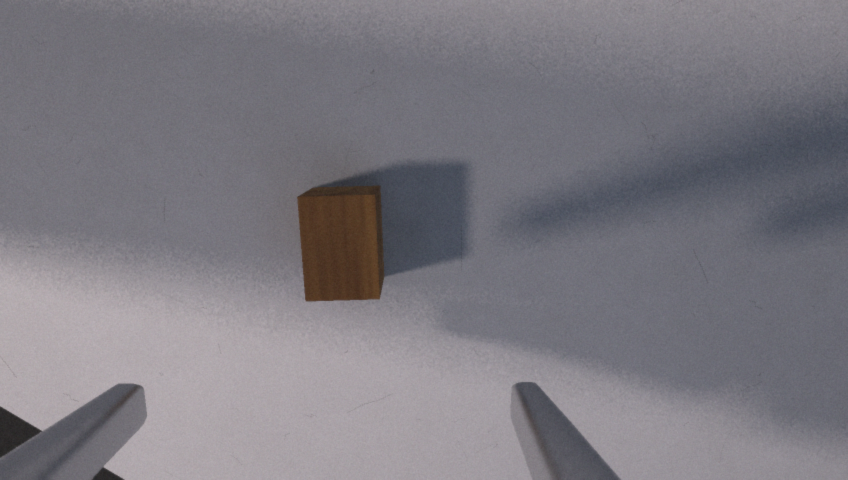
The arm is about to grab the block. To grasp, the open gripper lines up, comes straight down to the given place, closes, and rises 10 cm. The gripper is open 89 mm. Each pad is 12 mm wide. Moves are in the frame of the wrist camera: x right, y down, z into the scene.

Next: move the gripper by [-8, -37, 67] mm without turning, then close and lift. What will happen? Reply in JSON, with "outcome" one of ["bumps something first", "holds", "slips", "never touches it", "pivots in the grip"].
{"outcome": "holds"}

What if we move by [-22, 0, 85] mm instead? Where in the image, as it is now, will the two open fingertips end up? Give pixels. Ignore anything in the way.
[203, 336] and [421, 336]

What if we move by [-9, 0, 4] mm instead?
[118, 398] and [472, 397]

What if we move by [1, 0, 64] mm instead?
[243, 347] and [484, 346]

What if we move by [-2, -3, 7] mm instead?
[151, 382] and [498, 381]

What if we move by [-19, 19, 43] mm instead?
[158, 419] and [431, 417]

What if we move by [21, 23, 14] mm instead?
[250, 472] and [578, 470]
